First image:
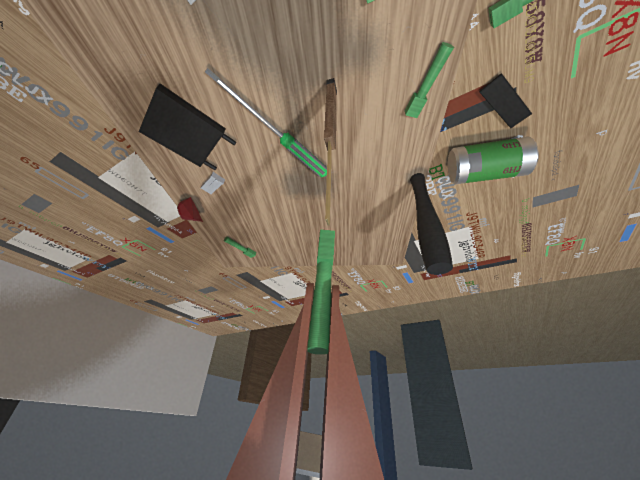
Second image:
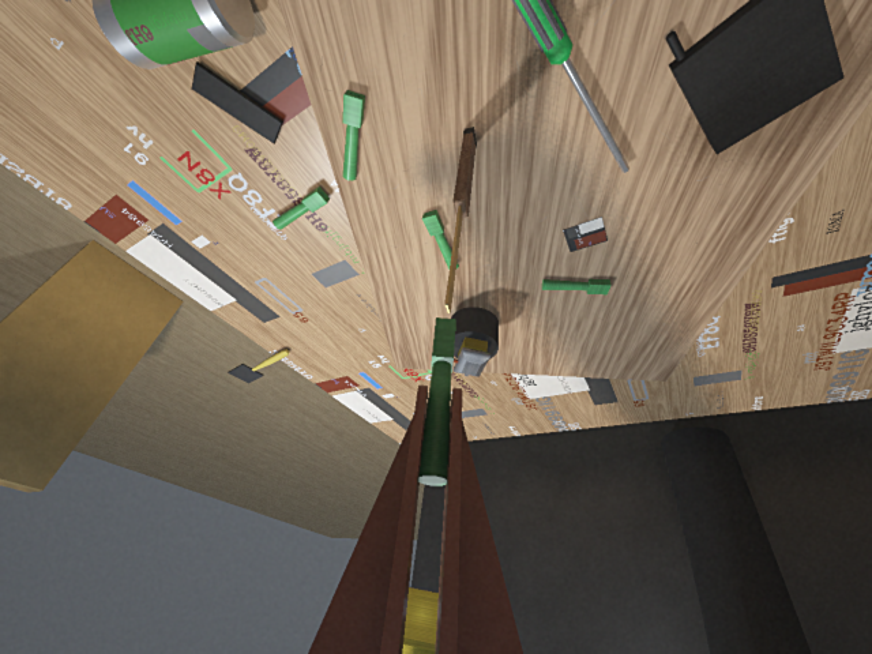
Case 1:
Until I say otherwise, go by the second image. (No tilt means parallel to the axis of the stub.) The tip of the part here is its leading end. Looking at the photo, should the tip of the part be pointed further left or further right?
It should be pointed further right.
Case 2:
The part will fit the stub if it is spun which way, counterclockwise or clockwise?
counterclockwise
